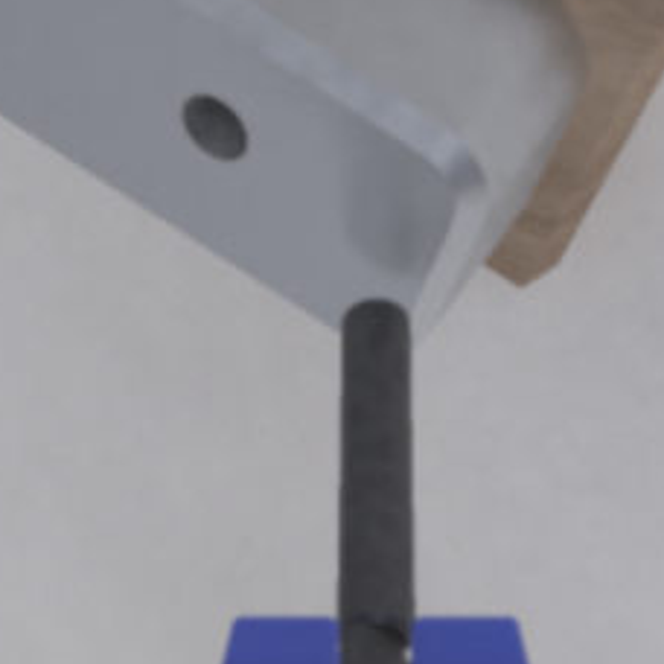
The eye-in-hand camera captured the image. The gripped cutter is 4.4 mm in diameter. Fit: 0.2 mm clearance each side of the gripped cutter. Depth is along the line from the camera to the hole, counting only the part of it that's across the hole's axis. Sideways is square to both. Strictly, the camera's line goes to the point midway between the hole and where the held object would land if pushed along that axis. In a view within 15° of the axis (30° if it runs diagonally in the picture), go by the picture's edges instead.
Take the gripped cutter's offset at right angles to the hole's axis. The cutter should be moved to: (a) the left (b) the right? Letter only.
a
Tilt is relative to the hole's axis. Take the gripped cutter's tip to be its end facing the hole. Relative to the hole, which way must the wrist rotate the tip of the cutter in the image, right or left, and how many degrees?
Right, 24 degrees
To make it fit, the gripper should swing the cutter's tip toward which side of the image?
Right
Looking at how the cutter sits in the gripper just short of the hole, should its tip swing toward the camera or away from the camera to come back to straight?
Its tip should swing 17° toward the camera.
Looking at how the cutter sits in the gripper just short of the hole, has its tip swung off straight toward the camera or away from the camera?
Its tip has swung 17° away from the camera.
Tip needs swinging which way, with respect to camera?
Toward the camera.
